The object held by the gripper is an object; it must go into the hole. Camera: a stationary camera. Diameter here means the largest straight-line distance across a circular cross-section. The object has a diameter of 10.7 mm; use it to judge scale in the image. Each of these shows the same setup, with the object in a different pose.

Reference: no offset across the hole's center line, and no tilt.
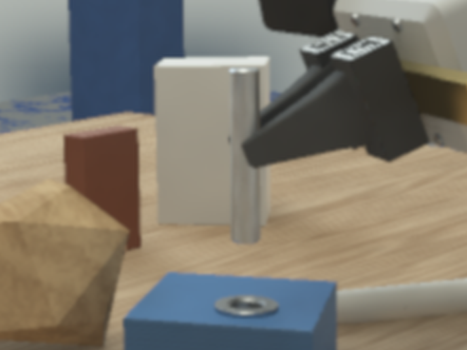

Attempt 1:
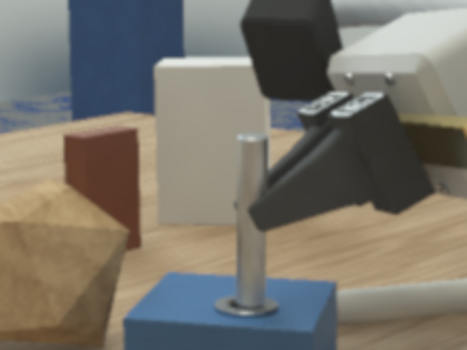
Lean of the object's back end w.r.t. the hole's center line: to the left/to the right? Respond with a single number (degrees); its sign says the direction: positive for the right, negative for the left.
1

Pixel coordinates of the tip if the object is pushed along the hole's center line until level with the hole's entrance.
(250,304)

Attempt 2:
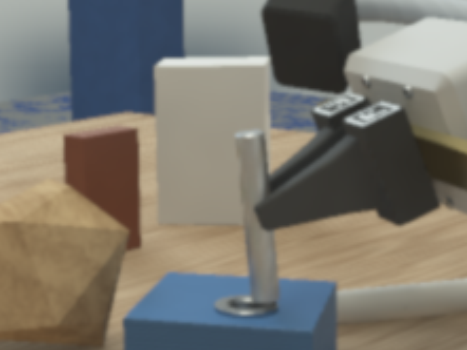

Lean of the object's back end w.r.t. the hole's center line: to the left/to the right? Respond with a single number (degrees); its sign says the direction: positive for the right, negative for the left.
-5

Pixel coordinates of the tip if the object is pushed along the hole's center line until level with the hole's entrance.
(265,301)
